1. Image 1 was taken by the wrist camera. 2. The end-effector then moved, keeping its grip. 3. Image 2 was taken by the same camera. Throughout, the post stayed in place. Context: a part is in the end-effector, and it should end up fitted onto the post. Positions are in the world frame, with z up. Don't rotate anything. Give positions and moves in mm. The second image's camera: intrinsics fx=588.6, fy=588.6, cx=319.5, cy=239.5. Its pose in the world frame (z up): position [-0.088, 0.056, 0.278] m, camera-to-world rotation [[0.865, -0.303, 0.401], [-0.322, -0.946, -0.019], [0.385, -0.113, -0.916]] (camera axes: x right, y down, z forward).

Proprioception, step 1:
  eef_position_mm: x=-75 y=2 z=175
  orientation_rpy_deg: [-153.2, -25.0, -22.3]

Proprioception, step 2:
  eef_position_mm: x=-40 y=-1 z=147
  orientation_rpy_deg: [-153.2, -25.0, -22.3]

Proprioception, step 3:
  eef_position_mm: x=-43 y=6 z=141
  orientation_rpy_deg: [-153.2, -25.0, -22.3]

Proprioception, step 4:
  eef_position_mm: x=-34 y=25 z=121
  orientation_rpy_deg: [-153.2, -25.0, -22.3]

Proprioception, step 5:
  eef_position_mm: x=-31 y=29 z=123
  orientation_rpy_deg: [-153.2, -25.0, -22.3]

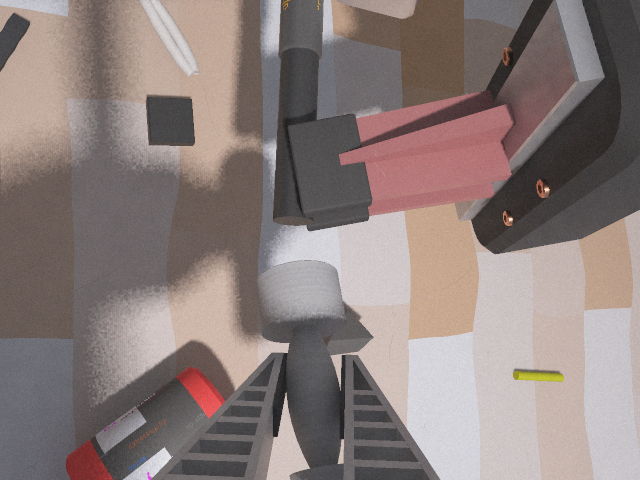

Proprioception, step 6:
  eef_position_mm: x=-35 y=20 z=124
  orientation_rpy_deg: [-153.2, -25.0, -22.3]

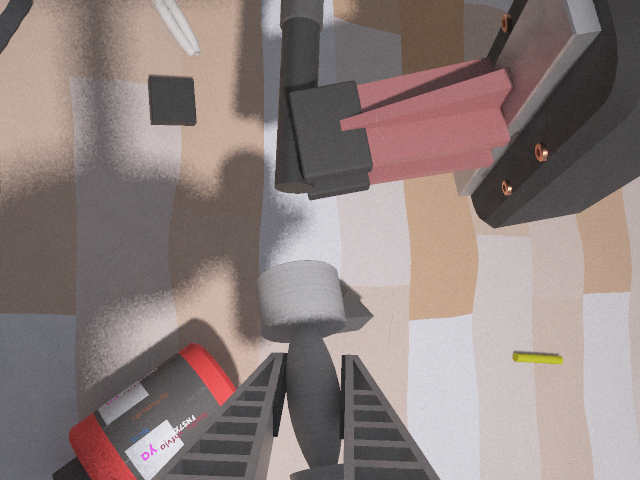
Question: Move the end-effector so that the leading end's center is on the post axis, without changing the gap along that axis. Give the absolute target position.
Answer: x=-37 y=21 z=123
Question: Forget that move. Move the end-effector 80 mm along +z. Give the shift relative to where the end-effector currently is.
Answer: x=0 y=0 z=80
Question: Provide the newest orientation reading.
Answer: [-153.2, -25.0, -22.3]
